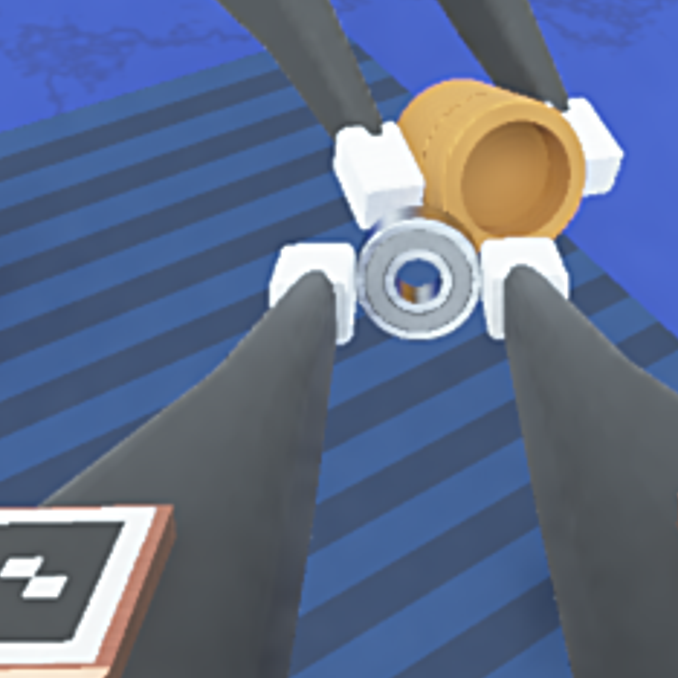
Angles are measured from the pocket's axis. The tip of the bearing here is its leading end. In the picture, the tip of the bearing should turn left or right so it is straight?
left

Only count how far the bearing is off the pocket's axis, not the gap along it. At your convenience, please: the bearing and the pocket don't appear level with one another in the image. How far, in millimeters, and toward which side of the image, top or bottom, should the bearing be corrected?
Toward the top, 9 mm

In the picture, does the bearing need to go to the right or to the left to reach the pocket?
It needs to go to the right.

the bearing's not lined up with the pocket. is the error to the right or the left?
to the left
